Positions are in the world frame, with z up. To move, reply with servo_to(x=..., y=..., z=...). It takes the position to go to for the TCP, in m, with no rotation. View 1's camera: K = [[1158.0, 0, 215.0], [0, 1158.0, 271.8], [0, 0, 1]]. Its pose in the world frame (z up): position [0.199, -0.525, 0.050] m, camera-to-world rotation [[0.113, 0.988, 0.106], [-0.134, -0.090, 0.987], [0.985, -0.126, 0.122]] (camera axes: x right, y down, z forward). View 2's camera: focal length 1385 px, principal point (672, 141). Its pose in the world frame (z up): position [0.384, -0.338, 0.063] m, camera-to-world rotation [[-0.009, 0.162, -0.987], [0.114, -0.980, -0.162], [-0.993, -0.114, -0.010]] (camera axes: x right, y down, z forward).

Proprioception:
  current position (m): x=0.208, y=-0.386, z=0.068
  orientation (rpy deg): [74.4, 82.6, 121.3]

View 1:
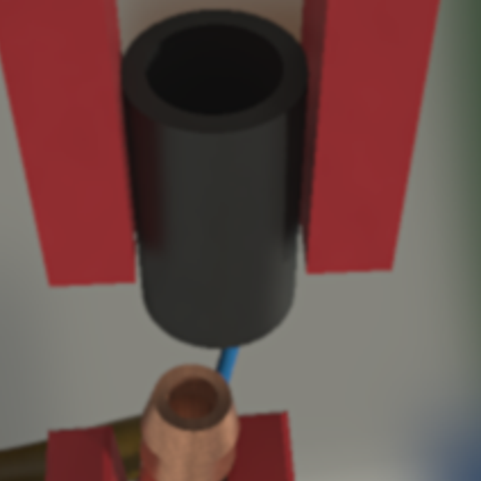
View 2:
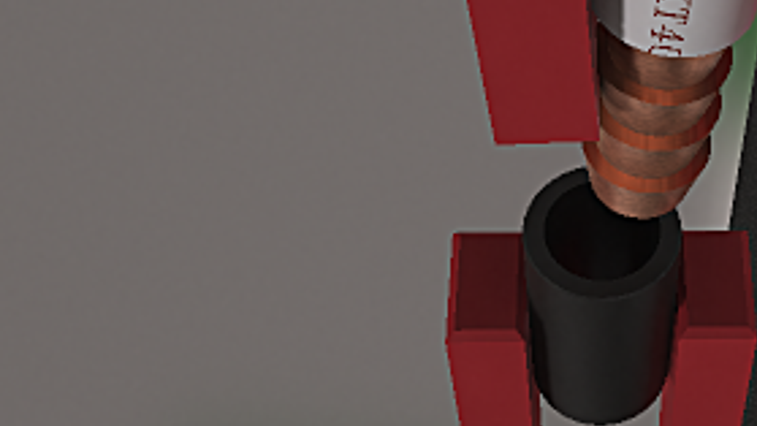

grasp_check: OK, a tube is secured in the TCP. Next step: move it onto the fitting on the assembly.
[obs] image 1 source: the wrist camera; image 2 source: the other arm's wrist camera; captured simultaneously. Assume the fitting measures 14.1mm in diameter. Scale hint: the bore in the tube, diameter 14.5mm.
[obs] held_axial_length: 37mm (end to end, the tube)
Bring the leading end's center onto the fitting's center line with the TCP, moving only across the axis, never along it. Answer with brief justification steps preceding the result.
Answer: Now at x=0.208, y=-0.386, z=0.068
Move by x=0.003, y=-0.003, z=-0.003
x: 0.208 + 0.003 = 0.211
y: -0.386 - 0.003 = -0.389
z: 0.068 - 0.003 = 0.065
So: servo_to(x=0.211, y=-0.389, z=0.065)
